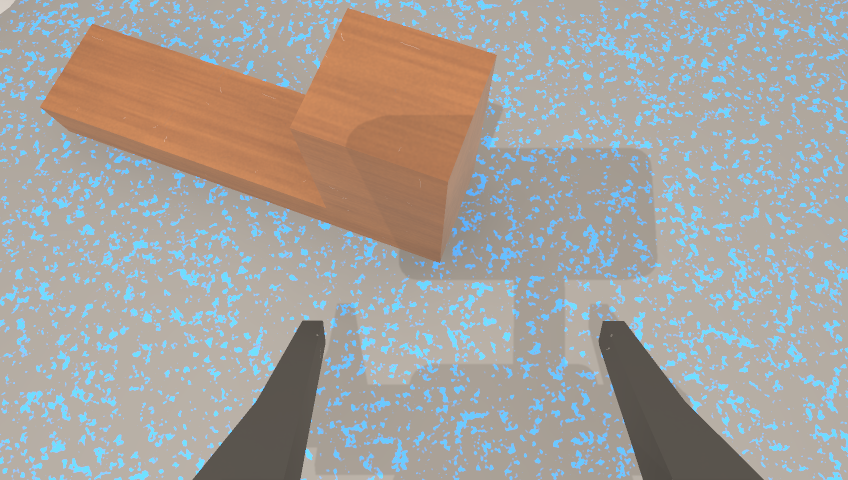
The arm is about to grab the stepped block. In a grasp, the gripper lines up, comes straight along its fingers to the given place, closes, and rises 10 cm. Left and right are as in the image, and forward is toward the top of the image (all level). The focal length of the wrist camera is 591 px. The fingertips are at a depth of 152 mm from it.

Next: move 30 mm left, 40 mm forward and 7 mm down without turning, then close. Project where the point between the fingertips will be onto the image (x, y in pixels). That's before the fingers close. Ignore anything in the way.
[355, 195]

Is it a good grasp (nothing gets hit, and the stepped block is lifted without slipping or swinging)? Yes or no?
Yes

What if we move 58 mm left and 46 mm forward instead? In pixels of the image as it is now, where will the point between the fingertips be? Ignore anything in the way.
[252, 167]
